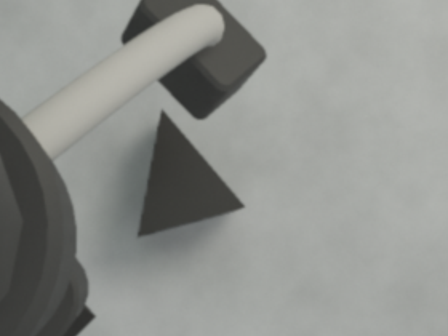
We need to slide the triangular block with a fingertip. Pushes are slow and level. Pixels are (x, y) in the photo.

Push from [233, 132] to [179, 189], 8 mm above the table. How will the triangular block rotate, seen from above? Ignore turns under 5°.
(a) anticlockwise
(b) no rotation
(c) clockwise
b
